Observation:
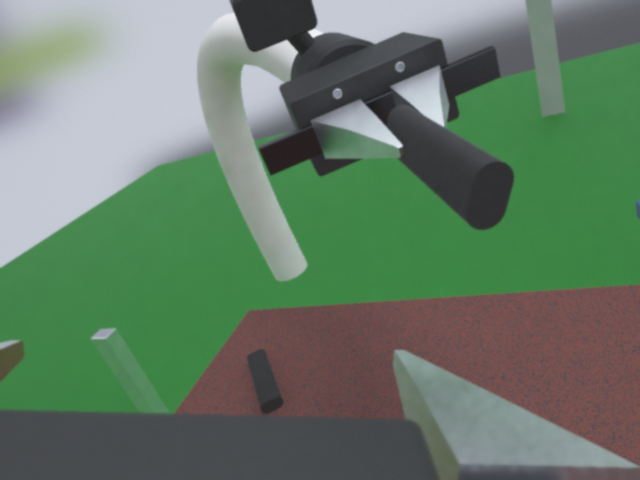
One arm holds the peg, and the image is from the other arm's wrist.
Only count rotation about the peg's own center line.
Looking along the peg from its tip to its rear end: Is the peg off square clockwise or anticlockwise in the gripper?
clockwise
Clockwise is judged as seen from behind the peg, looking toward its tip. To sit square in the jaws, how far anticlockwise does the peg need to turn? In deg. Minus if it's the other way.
-26
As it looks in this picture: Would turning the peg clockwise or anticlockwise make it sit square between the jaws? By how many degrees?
anticlockwise, 26°
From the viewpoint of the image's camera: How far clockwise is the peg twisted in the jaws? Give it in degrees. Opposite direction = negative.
26
